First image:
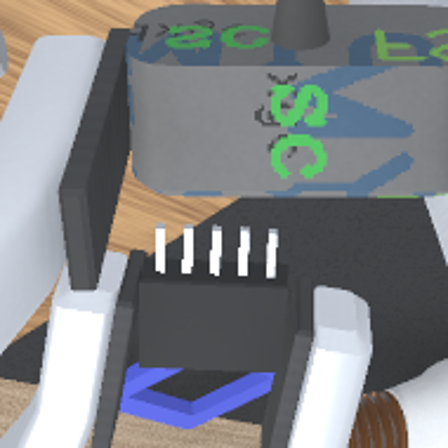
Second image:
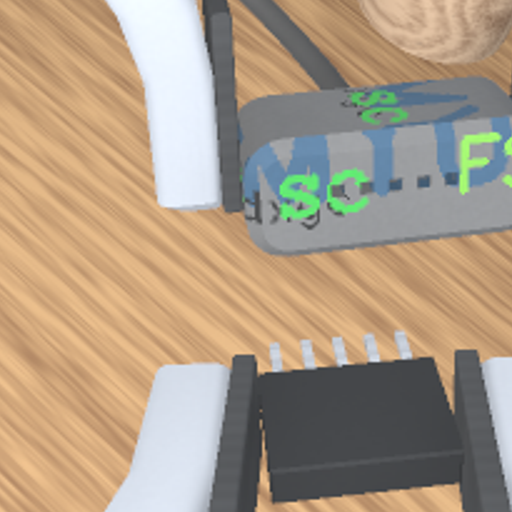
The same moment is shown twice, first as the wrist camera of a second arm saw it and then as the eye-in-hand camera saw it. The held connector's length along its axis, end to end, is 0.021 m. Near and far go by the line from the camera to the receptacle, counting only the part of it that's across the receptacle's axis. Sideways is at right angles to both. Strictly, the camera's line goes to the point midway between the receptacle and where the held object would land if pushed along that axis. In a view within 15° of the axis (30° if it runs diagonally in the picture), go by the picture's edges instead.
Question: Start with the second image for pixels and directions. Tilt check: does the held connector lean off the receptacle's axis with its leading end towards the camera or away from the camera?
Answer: towards

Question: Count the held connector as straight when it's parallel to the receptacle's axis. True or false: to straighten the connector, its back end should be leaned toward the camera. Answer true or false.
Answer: true

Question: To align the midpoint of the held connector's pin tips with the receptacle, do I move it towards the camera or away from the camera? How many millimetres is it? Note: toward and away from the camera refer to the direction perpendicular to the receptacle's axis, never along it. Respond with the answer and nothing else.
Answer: towards, 6.6 mm

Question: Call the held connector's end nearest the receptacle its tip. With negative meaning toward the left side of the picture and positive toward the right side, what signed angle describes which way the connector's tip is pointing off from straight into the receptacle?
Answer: +4.5°

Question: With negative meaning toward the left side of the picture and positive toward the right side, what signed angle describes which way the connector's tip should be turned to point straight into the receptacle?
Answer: -4.5°

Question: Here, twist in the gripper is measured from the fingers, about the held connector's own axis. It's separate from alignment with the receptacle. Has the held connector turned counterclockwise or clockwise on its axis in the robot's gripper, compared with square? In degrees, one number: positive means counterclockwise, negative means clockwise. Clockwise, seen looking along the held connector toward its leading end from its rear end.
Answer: -0.9
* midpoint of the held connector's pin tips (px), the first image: [216, 228]
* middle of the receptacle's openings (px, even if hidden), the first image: [299, 170]
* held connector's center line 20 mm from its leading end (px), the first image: [212, 350]
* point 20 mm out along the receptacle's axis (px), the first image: [299, 321]
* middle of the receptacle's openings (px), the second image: [396, 185]
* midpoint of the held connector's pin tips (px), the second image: [337, 340]
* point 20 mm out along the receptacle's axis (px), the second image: [441, 267]
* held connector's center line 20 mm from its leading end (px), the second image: [366, 468]
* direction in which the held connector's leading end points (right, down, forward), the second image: [-0.13, -0.55, 0.83]
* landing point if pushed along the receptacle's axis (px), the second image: [313, 274]
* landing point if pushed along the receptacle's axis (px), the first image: [214, 121]

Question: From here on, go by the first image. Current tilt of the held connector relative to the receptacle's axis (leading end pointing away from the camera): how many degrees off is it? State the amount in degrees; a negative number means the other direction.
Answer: -4.7

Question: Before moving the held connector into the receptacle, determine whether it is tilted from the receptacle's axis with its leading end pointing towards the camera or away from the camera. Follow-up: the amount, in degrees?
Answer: towards, 4.7°
